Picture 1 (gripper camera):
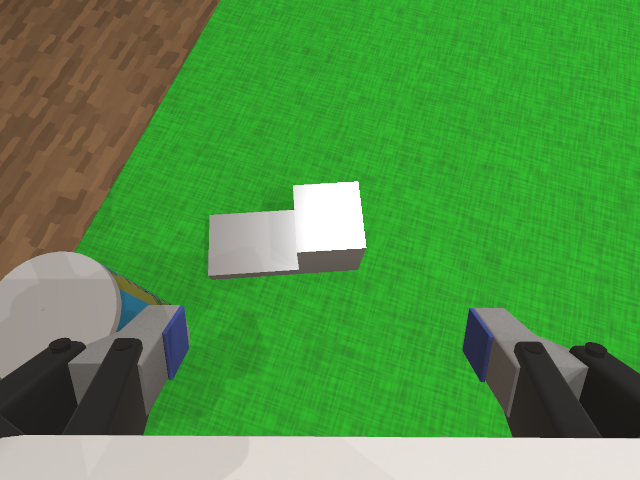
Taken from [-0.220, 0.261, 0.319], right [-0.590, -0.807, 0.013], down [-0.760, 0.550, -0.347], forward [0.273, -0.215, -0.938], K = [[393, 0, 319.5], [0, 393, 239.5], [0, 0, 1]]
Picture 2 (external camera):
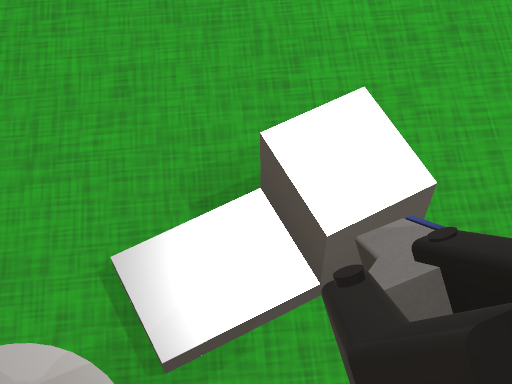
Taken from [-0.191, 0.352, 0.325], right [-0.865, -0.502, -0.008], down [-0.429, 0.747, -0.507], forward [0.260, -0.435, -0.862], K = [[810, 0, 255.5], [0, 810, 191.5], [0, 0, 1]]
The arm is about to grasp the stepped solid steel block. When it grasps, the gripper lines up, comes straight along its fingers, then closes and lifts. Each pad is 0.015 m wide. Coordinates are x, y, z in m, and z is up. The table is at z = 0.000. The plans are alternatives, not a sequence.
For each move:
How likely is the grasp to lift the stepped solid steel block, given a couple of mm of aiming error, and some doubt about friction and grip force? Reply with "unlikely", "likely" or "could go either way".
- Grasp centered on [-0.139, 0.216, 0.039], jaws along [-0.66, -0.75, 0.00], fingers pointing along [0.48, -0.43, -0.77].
unlikely
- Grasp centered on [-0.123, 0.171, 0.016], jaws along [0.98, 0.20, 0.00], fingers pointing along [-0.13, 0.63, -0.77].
unlikely
